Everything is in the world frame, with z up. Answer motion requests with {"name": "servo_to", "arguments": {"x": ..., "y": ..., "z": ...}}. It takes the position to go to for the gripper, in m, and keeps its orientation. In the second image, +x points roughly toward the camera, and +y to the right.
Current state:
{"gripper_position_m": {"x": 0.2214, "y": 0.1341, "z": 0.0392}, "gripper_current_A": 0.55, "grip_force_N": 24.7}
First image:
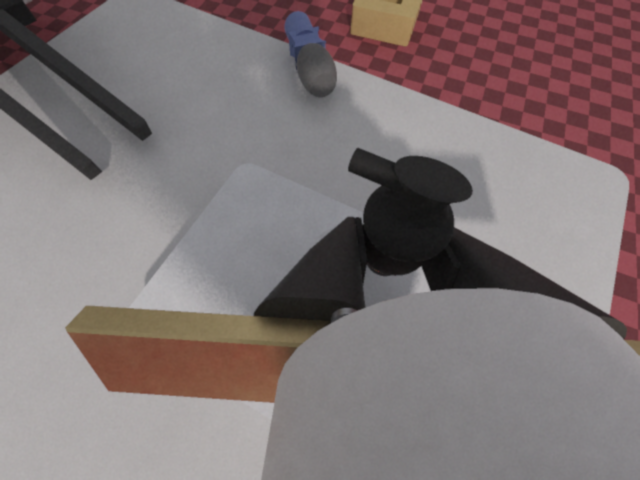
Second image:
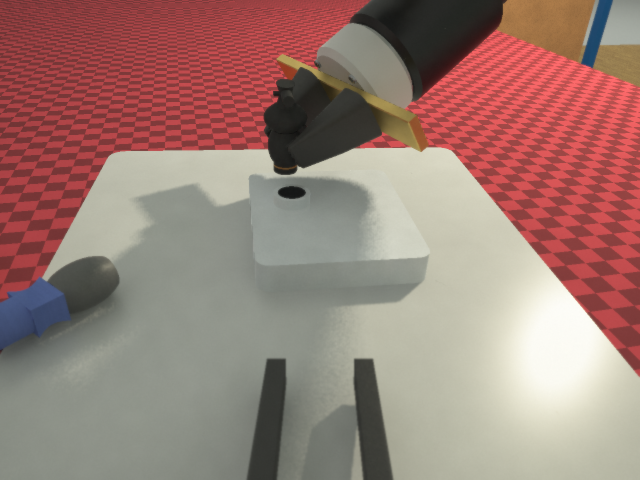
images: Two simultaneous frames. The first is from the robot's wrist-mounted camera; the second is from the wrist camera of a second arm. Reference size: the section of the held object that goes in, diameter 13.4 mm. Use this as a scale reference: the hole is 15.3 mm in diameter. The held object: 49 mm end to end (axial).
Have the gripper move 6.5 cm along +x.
{"name": "servo_to", "arguments": {"x": 0.2864, "y": 0.1341, "z": 0.0392}}
